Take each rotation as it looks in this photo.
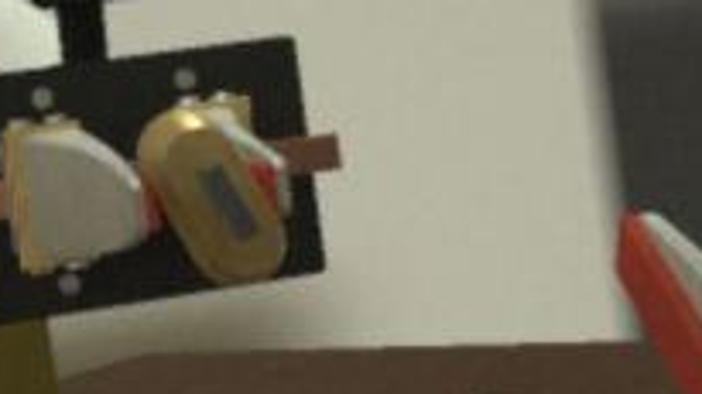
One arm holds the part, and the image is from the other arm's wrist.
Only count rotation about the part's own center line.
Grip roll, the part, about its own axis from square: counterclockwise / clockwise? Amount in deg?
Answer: counterclockwise, 23 degrees

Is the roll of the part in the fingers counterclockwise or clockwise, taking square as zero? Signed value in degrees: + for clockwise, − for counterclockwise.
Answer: -23
